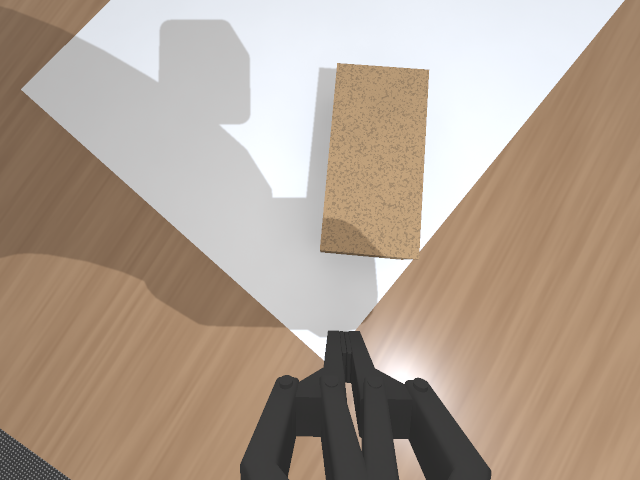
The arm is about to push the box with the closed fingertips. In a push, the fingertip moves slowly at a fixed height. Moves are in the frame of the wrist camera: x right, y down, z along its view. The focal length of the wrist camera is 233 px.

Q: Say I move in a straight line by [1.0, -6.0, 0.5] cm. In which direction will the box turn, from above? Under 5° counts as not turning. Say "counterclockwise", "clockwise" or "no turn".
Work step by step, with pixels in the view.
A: The push goes from [343, 344] to [362, 222].
In the view, it goes mostly up.
The center of mass is at [371, 167].
The push's line passes through the center of mass.
Pushing up, through the center of mass, slides it with almost no turn.
Answer: no turn
